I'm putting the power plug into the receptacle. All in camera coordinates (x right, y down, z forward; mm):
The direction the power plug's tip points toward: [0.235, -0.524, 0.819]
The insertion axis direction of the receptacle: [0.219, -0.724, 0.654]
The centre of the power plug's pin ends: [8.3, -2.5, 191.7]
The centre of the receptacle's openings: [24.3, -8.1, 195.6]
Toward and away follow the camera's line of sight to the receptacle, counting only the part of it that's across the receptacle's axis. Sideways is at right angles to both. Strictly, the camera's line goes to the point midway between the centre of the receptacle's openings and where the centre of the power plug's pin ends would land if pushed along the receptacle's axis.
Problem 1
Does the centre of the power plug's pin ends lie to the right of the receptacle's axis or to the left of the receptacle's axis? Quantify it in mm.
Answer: left, 14.0 mm
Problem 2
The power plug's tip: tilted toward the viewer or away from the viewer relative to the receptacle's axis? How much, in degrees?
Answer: away, 14.7°
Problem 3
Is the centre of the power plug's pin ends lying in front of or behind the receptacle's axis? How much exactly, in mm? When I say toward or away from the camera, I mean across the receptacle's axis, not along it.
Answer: behind, 2.2 mm
